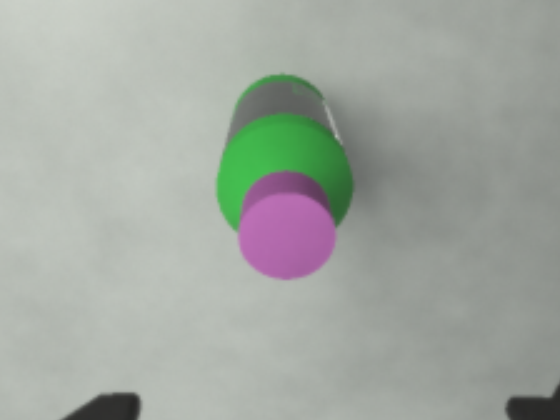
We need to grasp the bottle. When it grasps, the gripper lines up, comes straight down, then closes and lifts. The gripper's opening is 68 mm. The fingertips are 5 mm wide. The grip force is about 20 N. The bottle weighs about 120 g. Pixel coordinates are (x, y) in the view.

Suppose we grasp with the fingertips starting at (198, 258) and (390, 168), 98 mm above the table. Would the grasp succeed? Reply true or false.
true
